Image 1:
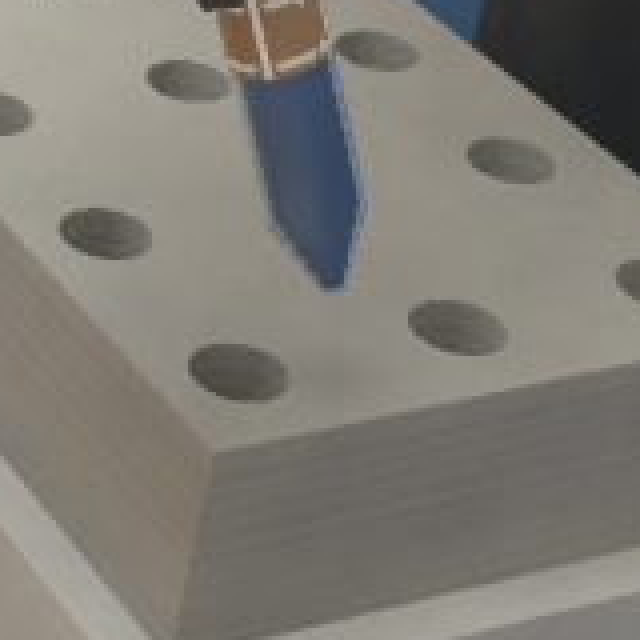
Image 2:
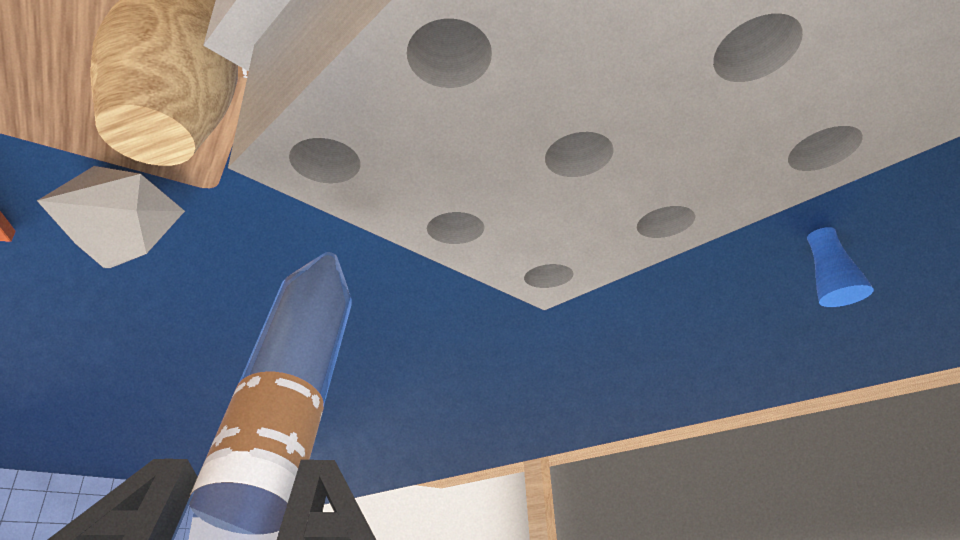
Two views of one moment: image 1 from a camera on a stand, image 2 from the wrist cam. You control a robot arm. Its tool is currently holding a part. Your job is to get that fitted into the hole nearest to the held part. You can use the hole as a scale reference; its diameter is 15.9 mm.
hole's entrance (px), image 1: (238, 372)
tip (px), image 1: (333, 287)
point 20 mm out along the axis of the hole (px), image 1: (262, 265)
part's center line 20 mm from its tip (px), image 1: (307, 174)
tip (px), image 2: (329, 258)
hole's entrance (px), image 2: (325, 161)
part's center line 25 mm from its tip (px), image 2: (302, 337)
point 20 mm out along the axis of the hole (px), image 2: (317, 235)
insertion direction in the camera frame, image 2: [-0.05, -0.87, 0.49]
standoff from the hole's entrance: 19 mm
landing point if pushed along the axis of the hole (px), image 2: (335, 191)
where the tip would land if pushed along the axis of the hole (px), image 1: (309, 390)
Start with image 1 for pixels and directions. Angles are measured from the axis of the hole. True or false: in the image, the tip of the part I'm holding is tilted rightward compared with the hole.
True
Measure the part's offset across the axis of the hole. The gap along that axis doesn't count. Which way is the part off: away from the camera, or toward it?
toward
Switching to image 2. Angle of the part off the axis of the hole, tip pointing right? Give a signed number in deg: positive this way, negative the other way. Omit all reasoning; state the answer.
+9.0
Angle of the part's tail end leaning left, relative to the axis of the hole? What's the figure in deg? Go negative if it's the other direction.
+9.0
